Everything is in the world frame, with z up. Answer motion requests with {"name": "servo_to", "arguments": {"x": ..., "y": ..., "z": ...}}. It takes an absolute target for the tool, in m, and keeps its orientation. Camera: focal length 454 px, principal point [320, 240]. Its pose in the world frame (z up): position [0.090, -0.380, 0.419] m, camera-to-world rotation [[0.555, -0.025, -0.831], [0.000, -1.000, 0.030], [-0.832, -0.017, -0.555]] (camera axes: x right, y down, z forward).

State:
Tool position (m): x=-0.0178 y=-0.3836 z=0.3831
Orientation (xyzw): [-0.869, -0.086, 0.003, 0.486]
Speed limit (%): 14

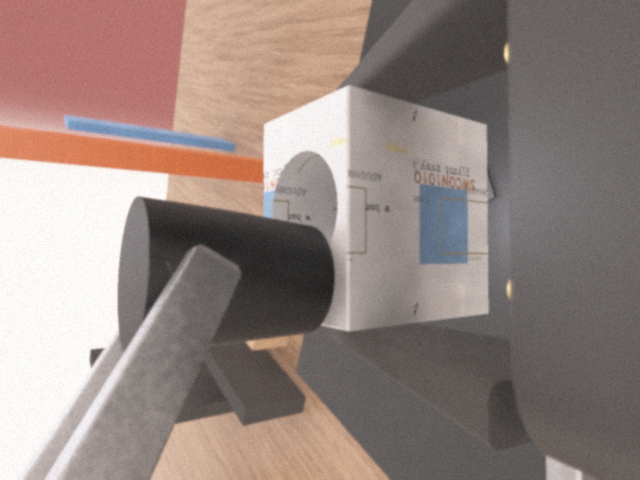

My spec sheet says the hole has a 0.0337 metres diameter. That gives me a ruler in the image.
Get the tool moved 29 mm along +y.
{"name": "servo_to", "arguments": {"x": -0.0178, "y": -0.3546, "z": 0.3831}}
